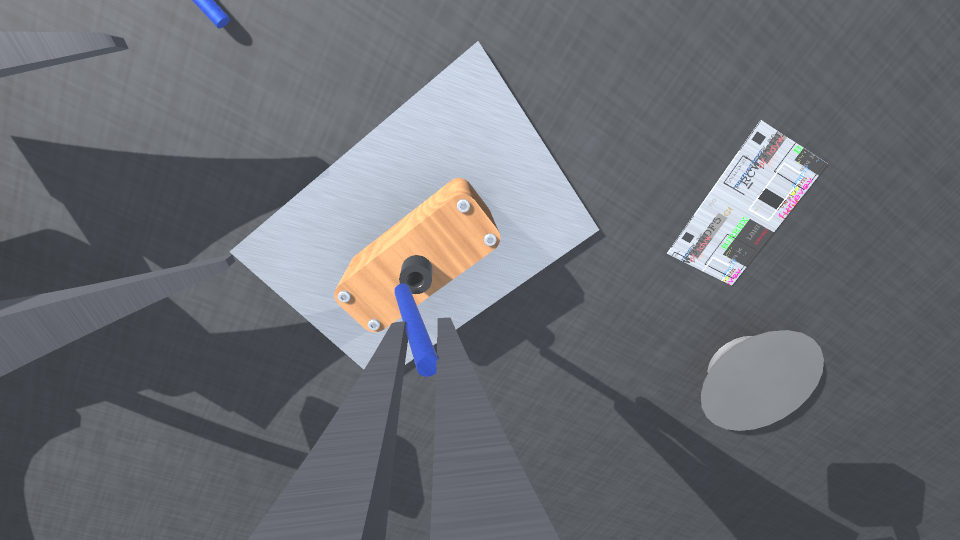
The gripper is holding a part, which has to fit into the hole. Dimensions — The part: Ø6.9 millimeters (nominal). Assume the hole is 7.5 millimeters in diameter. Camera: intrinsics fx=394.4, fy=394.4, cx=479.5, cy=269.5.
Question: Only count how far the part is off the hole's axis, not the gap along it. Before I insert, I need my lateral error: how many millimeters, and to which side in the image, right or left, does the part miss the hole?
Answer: 4.9 mm, left
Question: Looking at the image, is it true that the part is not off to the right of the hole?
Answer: Yes
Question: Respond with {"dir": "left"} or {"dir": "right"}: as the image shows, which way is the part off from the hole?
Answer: {"dir": "left"}
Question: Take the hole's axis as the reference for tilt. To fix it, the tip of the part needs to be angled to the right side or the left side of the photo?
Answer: It needs to be angled to the right side.
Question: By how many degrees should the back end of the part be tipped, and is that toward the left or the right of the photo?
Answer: 11°, toward the left.
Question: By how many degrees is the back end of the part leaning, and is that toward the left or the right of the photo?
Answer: 11°, toward the right.
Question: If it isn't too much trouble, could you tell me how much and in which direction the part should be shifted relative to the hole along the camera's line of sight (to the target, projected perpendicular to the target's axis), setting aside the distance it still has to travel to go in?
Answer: 4.3 mm toward the camera
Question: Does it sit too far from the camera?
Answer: Yes.
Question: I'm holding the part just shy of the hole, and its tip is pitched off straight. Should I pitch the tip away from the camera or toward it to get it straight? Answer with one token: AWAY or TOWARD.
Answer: TOWARD
